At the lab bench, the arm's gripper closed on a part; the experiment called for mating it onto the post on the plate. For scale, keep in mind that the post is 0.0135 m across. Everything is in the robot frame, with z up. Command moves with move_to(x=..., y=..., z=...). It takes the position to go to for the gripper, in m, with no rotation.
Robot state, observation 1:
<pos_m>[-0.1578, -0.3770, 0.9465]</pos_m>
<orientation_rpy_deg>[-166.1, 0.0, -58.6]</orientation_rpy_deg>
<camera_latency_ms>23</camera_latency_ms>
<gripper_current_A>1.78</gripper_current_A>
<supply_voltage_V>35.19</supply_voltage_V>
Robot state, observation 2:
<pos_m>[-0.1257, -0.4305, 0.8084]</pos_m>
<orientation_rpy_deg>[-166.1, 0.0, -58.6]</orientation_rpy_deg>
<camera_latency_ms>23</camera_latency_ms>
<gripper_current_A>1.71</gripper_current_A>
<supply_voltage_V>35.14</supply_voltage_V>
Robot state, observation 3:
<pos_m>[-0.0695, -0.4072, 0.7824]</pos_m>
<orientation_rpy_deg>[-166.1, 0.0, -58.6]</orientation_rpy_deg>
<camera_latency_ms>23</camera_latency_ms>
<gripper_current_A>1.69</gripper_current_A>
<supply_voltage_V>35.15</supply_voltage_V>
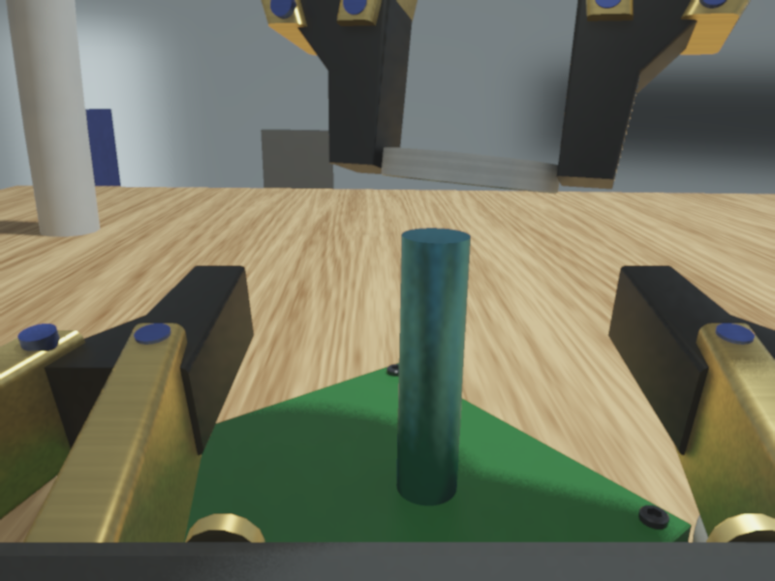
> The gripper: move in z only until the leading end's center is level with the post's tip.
move_to(x=-0.0695, y=-0.4072, z=0.7727)
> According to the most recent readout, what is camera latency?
23 ms
